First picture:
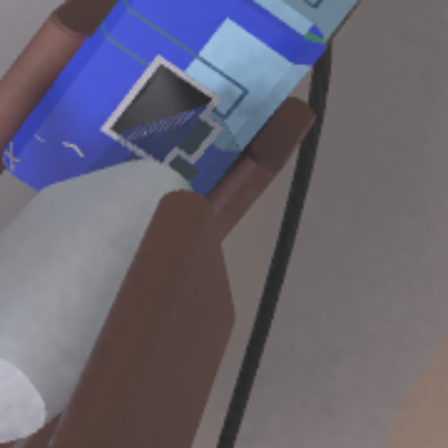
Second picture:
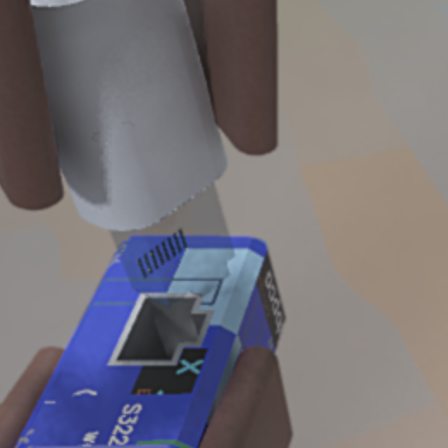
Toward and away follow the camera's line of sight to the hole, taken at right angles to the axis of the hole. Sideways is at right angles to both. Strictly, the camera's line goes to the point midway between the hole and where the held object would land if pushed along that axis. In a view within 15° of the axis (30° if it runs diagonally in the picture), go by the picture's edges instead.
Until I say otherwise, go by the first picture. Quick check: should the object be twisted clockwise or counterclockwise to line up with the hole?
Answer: counterclockwise

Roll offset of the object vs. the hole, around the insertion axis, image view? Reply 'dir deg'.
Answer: cw 29.6

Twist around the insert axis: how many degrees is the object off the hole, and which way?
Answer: 29.6°, clockwise

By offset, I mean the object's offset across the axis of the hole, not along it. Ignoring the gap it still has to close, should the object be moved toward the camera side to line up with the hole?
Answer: No

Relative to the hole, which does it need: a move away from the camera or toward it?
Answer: away

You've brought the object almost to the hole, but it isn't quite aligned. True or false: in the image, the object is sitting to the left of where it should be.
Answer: False

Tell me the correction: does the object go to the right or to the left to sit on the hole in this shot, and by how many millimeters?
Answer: To the left, 3.8 millimeters

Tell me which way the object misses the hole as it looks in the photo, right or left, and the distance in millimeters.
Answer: Right, 3.8 millimeters
